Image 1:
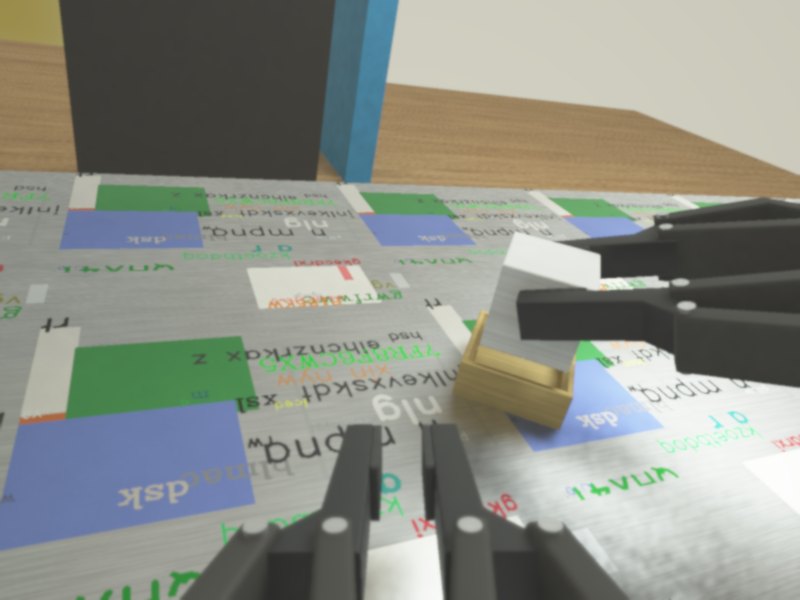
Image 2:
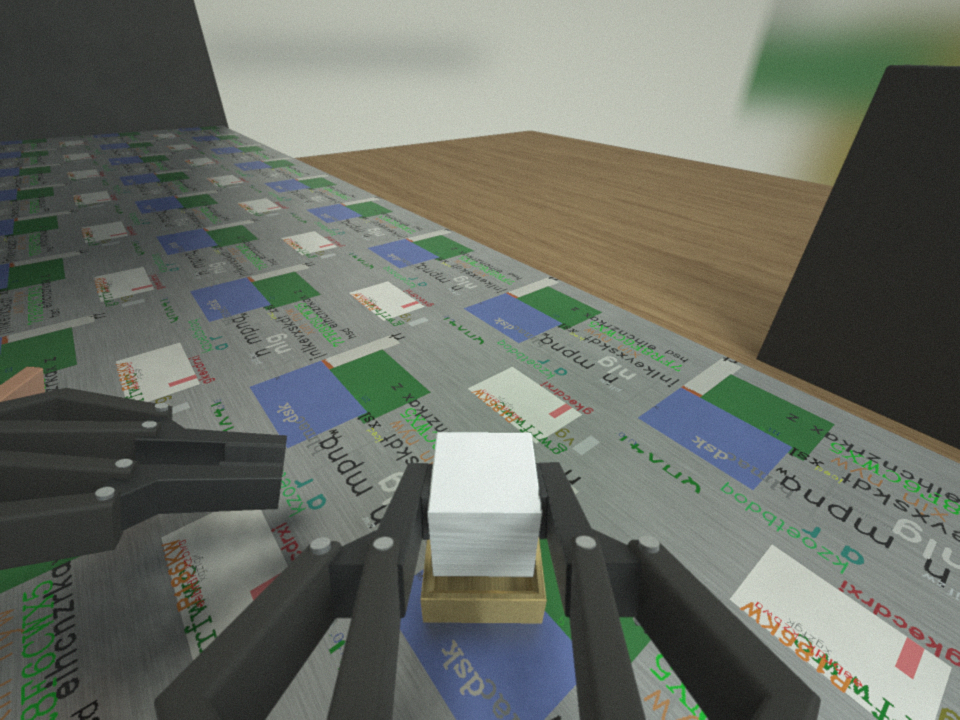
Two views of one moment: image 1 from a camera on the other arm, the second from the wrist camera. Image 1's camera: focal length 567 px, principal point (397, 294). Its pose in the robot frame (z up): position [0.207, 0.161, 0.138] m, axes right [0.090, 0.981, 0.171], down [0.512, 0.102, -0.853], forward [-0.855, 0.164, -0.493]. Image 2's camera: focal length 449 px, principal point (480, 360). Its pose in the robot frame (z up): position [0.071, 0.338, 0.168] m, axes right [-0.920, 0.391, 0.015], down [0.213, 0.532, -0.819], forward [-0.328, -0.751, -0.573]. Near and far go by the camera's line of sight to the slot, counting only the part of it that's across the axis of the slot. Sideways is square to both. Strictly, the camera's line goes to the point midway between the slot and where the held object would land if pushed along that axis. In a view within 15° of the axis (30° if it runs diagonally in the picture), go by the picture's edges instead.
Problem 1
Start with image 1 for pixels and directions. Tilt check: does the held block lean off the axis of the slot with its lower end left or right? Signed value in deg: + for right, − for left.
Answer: 0
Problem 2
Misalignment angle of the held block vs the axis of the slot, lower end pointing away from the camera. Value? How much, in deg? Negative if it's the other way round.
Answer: 0
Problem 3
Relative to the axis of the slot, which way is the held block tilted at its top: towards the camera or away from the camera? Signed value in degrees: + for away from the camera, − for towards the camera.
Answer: 0
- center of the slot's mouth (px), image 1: (522, 349)
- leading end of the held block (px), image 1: (527, 336)
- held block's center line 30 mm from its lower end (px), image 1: (550, 270)
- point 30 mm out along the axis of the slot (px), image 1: (545, 284)
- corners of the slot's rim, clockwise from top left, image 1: (488, 316), (567, 341), (562, 387), (473, 358)
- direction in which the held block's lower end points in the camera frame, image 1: [-0.16, 0.85, 0.50]
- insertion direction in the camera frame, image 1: [-0.17, 0.85, 0.49]
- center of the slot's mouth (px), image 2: (483, 542)
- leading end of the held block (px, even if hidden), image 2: (483, 533)
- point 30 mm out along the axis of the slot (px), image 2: (484, 490)
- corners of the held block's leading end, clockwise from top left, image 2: (441, 496), (523, 497), (531, 575), (435, 575)
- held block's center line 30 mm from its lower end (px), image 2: (484, 477)
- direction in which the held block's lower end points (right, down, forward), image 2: [-0.01, 0.82, 0.57]
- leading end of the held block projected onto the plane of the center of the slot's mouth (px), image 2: (482, 543)
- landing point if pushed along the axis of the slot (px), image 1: (523, 349)
